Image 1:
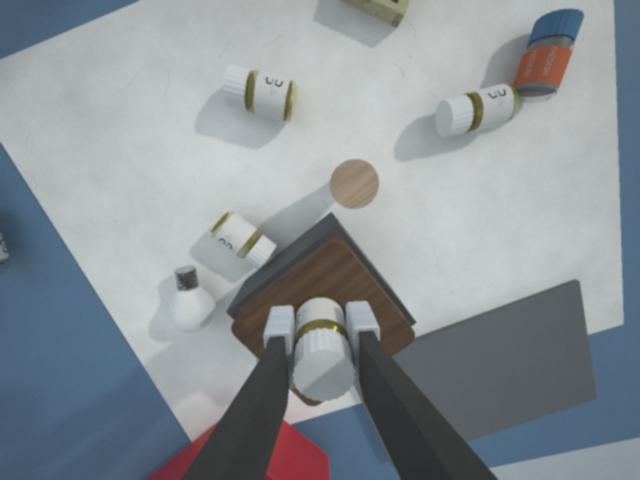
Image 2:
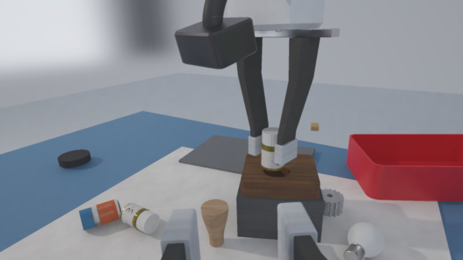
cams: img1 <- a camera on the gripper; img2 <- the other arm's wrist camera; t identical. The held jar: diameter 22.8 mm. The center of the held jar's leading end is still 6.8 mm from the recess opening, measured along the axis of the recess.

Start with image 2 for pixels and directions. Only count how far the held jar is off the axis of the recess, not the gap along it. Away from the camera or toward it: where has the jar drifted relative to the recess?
Toward it

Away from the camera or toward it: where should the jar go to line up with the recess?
Away from it
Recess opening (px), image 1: [319, 319]
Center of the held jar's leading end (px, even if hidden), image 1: [319, 314]
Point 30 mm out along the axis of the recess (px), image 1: [322, 360]
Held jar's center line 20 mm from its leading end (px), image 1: [321, 340]
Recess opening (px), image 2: [276, 170]
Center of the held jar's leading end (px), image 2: [272, 167]
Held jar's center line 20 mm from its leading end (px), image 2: [273, 149]
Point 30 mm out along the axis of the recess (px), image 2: [277, 144]
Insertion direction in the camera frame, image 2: [0.03, 0.94, 0.35]
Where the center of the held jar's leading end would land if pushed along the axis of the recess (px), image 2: [272, 173]
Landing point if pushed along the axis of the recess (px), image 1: [319, 307]
